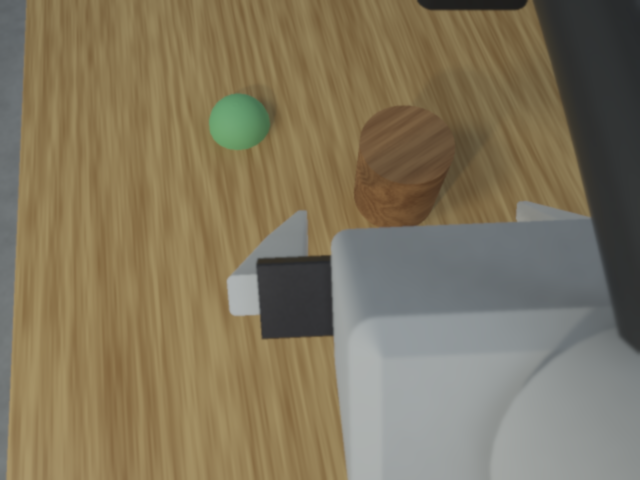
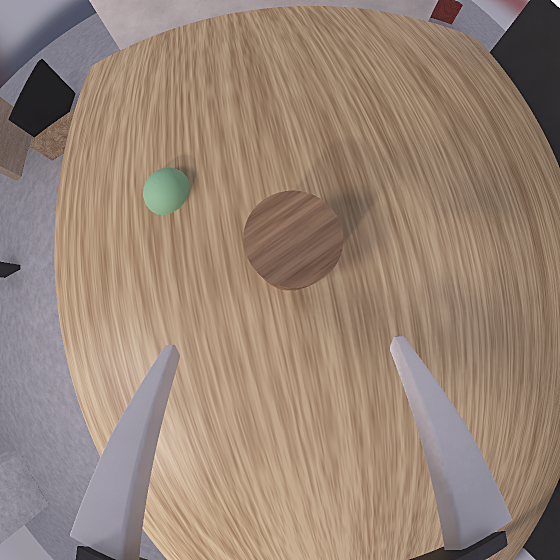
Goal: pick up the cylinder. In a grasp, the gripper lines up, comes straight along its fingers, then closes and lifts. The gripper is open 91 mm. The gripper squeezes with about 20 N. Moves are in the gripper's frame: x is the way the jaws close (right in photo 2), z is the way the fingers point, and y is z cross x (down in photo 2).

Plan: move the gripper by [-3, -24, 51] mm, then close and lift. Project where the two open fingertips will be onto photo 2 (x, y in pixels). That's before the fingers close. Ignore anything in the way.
[188, 243] and [362, 236]

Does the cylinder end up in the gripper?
Yes

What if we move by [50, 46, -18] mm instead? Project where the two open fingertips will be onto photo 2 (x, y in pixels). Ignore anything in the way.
[297, 430] and [451, 403]

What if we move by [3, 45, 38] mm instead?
[219, 348] and [359, 342]

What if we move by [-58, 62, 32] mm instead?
[145, 364] and [266, 369]

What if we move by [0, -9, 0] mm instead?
[170, 336] and [397, 327]

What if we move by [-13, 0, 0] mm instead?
[151, 348] and [362, 345]

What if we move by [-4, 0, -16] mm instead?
[159, 380] and [395, 373]

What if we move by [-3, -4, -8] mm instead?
[161, 358] and [393, 351]

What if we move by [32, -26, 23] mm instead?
[249, 265] and [446, 260]
